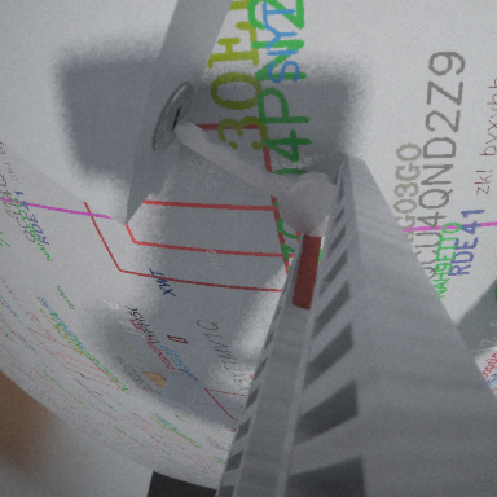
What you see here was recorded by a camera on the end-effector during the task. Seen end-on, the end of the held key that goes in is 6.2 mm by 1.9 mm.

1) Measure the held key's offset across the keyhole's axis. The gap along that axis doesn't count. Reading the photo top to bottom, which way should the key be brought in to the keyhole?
Toward the top

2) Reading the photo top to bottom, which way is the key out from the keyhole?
Toward the bottom

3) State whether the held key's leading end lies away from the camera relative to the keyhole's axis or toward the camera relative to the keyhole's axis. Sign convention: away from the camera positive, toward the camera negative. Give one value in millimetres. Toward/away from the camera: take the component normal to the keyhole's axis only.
2.2

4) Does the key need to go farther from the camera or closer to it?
Closer to the camera, by 2.2 mm.

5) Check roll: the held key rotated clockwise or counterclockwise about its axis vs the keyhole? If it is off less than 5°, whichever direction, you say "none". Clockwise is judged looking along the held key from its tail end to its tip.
none

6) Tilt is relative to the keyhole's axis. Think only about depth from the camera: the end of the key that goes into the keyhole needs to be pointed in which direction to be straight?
Away from the camera

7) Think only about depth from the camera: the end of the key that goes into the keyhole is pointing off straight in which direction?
Toward the camera

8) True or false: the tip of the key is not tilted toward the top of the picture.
False

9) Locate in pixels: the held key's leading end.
(177, 125)

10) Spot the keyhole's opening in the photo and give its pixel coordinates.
(176, 118)

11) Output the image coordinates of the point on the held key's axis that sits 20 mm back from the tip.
(247, 167)

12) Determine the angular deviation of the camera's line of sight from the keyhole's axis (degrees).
75

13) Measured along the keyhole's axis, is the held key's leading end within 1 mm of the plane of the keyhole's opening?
Yes

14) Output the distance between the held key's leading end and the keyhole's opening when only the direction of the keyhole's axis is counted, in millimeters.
0.3

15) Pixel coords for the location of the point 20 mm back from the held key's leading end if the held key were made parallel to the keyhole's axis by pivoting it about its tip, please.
(250, 162)

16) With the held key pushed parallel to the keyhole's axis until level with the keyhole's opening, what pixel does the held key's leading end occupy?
(175, 124)
